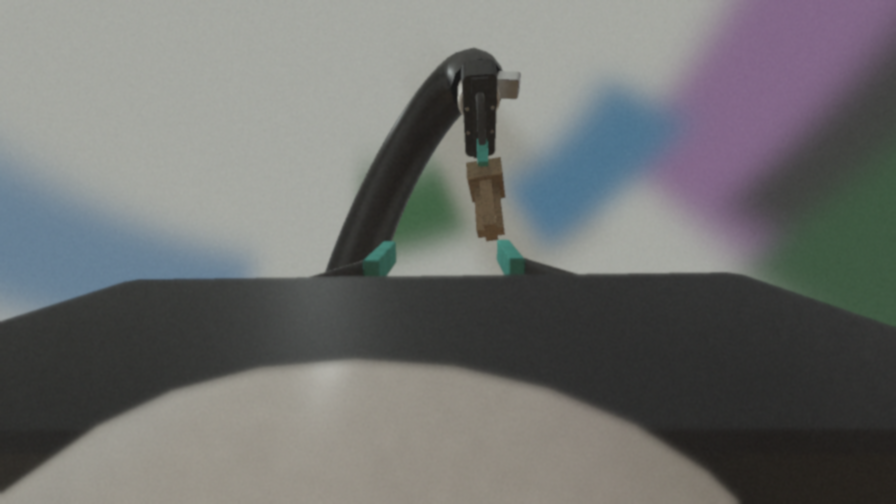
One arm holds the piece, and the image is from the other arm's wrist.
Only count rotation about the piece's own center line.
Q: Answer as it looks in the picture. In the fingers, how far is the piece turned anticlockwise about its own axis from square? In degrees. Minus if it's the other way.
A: 7
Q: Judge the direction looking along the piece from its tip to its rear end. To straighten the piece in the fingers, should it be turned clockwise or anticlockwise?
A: clockwise
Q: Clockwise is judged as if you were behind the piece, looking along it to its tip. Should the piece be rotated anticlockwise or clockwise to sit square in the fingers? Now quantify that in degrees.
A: anticlockwise, 7°
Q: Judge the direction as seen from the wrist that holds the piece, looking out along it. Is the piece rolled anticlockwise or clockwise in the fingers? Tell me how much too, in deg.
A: clockwise, 7°
